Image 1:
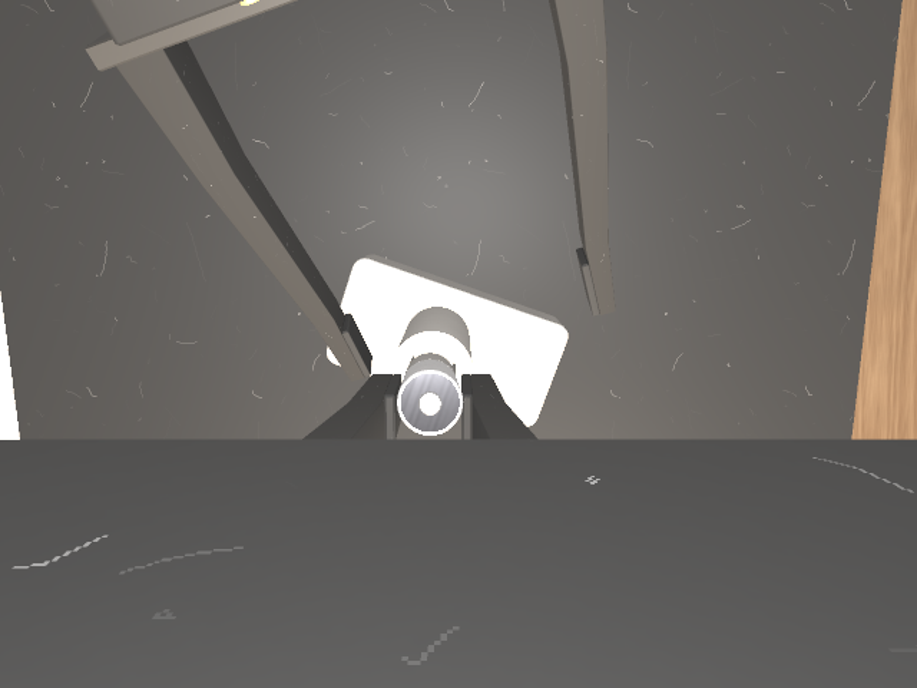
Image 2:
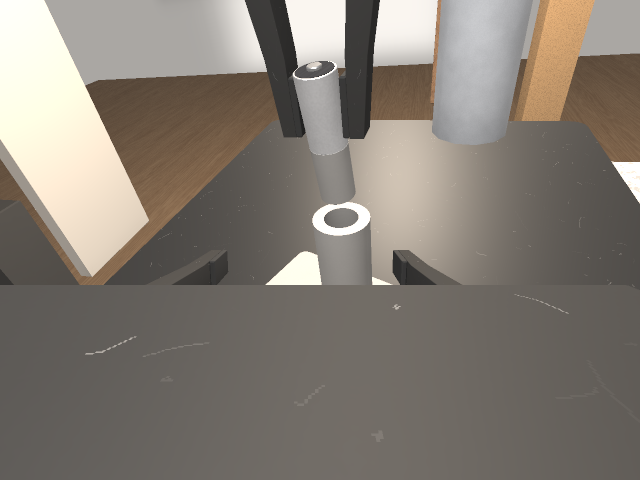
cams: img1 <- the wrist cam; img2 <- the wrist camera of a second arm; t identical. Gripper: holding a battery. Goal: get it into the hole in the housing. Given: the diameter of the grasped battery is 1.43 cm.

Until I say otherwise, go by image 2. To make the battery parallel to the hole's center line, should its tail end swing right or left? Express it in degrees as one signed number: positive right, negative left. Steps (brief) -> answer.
Tip at [338, 194]
50 mm back along its center line: [314, 69]
If it were straight, that would be at [326, 61]
The difference has a component of 12.5 px left
At about 3.14 px/mm, that's 12.5 / 3.14 = 4.0 mm
Its tail end leans asin(4.0 / 50) = 5° that way, so its tip points right
Final answer: 5
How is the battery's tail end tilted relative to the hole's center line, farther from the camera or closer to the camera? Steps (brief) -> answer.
Tip at [338, 194]
50 mm back along its center line: [314, 69]
If it were straight, that would be at [326, 61]
The difference has a component of 4.3 px closer to the camera
At about 0.75 px/mm, that's 4.3 / 0.75 = 5.7 mm
Its tail end leans asin(5.7 / 50) = 7° that way, so its tip points farther from the camera
Final answer: closer
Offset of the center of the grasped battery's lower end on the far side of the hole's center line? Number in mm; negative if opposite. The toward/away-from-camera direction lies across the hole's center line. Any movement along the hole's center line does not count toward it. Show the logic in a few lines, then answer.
Image 2: tip at [338, 194], hole at [341, 217]
Image 1: tip at [430, 377], hole at [432, 371]
Let g be the gap along the axis, d the offset away from image 2's camera, and s the offset to the right in image 2
s ≈ -0.3 mm
In image 2 it looks 9.7 mm out along the axis: 0.82 g + 0.57 d = 9.7
In image 1 it looks 1.8 mm out along the axis: 0.24 g + 0.87 d + 0.44 s = 1.8
Solving: g = 12.7 mm, d = -1.3 mm
Final answer: -1.3
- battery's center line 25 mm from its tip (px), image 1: [430, 388]
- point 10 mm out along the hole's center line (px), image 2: [339, 197]
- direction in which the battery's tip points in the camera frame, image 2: [0.18, 0.71, 0.69]
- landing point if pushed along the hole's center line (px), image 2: [340, 219]
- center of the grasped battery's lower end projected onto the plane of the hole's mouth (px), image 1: [431, 367]
